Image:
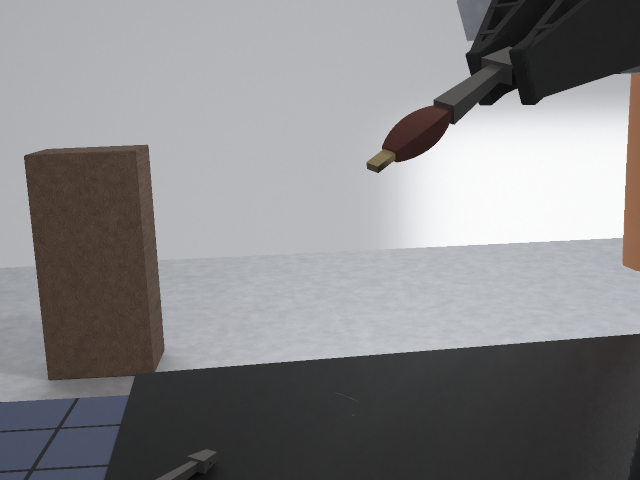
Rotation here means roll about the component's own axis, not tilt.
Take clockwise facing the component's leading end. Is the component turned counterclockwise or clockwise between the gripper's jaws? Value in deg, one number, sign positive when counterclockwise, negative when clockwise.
-16
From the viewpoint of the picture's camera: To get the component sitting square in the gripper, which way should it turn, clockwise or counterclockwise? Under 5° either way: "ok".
counterclockwise
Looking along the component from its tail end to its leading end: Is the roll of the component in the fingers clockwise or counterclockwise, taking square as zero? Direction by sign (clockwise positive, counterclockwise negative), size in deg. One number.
-16
